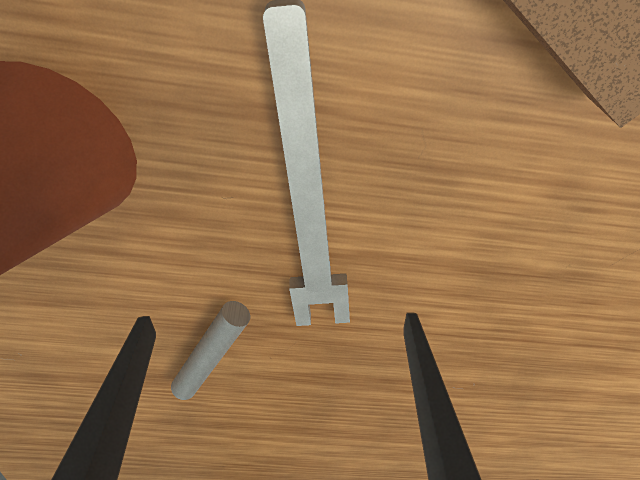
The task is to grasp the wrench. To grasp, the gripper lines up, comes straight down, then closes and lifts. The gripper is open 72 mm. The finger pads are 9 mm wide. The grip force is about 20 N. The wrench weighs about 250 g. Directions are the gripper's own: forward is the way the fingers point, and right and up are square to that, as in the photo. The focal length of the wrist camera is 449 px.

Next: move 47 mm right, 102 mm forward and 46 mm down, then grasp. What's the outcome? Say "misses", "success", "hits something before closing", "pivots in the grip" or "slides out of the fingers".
hits something before closing

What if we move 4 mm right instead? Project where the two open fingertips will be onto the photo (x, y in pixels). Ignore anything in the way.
[166, 324] and [417, 320]

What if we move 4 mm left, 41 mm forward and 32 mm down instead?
[188, 291] and [368, 289]

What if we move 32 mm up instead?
[119, 240] and [421, 237]

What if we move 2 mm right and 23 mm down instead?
[178, 369] and [403, 365]
